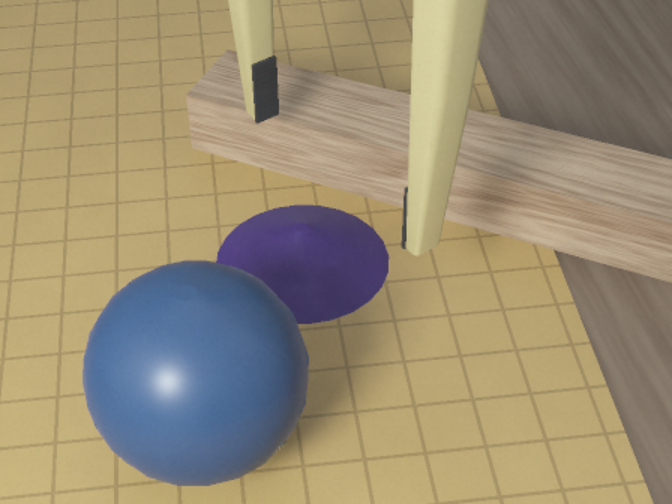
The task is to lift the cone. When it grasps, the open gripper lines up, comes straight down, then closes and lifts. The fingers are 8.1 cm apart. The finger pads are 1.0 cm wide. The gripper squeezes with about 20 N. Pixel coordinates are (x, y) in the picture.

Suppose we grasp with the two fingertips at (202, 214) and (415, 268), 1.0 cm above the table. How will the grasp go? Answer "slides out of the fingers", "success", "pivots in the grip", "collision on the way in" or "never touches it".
slides out of the fingers
